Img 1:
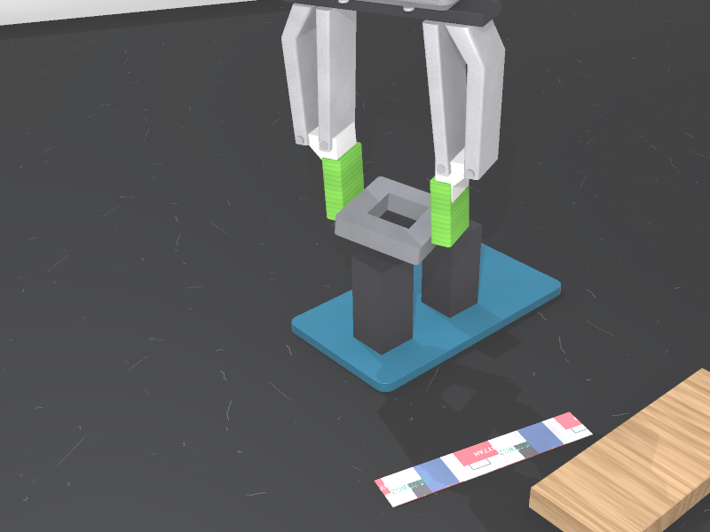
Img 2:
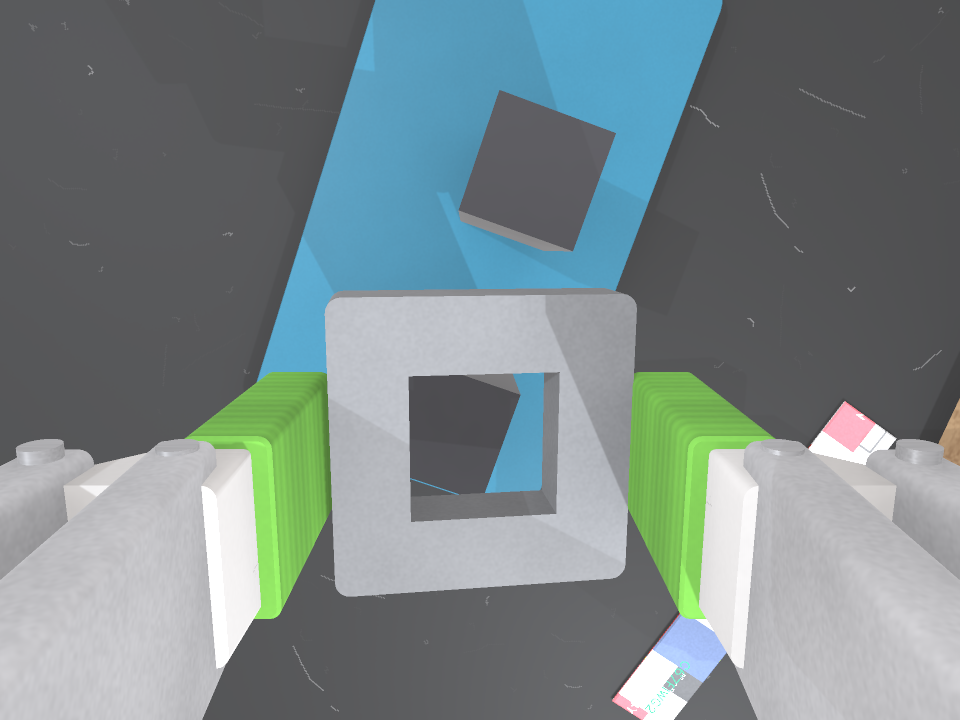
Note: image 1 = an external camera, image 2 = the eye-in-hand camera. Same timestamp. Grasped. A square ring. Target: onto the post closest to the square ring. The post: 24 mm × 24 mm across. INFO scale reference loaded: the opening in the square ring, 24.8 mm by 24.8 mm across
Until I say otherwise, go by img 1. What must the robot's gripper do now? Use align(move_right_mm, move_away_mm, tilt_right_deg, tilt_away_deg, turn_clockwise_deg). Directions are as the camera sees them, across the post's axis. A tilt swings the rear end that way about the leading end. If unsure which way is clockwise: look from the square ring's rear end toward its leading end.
align(-7.4, -1.5, -5, 5, 19)
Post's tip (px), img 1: (382,257)
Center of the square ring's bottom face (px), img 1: (396,227)
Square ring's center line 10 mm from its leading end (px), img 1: (398,212)
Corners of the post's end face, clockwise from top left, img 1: (351,256), (384,241), (413,257), (381,273)
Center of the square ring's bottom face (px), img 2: (475,428)
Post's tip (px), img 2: (445,430)
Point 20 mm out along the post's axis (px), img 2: (442,457)
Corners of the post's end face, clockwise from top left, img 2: (408,356), (520,394), (481,501), (371,465)
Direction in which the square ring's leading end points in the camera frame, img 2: [-0.14, -0.19, 0.97]
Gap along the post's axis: 17.6 mm
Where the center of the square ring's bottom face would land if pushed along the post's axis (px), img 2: (474,407)
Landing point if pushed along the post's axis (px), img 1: (396,255)
